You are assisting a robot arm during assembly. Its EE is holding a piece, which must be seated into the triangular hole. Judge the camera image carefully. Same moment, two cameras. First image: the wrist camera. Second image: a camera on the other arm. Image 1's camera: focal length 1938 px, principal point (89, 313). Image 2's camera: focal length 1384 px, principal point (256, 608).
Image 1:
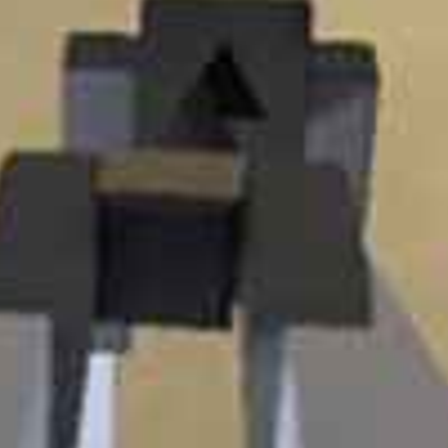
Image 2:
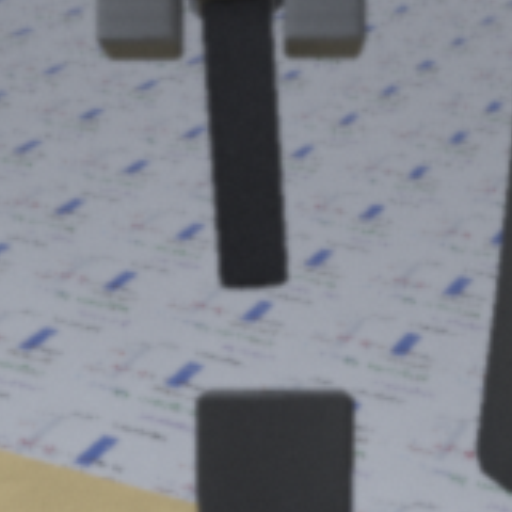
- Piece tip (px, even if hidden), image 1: (200, 122)
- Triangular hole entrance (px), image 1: (222, 91)
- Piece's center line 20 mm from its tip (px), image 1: (185, 180)
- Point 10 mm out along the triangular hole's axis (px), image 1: (223, 119)
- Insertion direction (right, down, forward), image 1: [0.05, -0.37, 0.93]
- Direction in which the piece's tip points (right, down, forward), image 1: [0.11, -0.33, 0.94]
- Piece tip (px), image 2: (254, 289)
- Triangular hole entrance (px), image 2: (274, 392)
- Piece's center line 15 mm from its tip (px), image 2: (245, 147)
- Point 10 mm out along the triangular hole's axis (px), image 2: (274, 300)
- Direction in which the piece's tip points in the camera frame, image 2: [0.07, 0.99, 0.16]
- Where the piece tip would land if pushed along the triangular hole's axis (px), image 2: (255, 392)
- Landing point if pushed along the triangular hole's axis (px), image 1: (200, 91)
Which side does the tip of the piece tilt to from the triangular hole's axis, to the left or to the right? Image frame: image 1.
Right
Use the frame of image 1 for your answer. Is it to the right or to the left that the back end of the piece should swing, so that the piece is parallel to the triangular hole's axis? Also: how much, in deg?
Right, 3°
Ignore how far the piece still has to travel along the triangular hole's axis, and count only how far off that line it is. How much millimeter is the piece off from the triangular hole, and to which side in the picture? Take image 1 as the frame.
2 mm to the left
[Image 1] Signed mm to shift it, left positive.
-2 mm
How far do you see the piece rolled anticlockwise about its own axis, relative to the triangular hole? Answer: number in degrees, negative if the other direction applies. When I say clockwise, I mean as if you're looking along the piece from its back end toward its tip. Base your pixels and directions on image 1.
0
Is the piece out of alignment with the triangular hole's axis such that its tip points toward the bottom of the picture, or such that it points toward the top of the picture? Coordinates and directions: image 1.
Down
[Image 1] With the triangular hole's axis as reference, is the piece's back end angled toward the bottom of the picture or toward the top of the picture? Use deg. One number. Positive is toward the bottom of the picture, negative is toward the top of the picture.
-2
